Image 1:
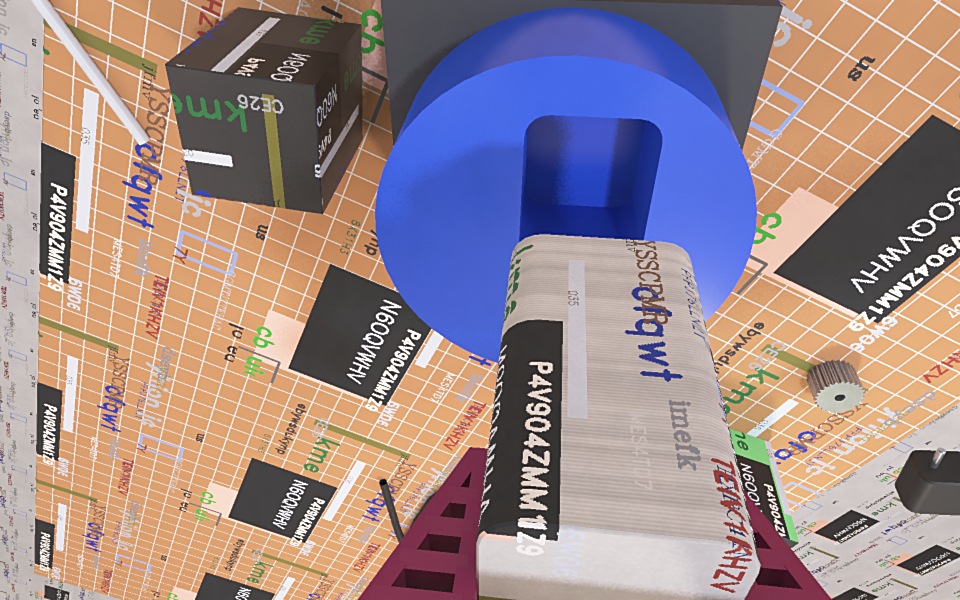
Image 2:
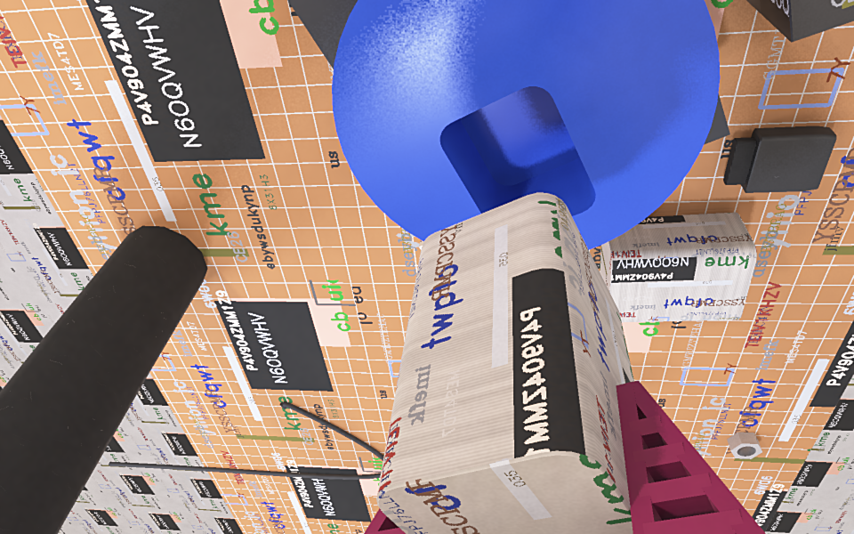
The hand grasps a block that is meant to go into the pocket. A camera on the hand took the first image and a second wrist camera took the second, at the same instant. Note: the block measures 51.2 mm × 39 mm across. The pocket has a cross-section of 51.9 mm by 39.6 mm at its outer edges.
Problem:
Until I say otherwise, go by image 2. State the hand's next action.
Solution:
It's lined up and straight, so slide it straight in.
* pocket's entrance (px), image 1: (585, 196)
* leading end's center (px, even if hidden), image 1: (590, 326)
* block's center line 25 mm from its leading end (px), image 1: (592, 406)
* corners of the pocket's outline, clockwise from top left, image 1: (525, 113), (667, 120), (638, 268), (517, 260)
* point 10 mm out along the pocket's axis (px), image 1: (586, 214)
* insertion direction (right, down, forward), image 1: [0.11, -0.64, 0.76]
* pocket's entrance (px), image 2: (519, 169)
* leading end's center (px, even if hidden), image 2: (523, 285)
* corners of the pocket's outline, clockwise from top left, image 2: (432, 131), (543, 78), (601, 205), (499, 243)
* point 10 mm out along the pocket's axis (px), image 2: (519, 185)
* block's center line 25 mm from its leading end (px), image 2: (525, 356)
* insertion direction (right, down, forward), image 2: [0.11, -0.64, 0.76]
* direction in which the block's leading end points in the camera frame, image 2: [0.11, -0.63, 0.77]
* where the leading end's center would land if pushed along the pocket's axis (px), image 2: (519, 170)
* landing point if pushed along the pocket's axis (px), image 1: (585, 196)
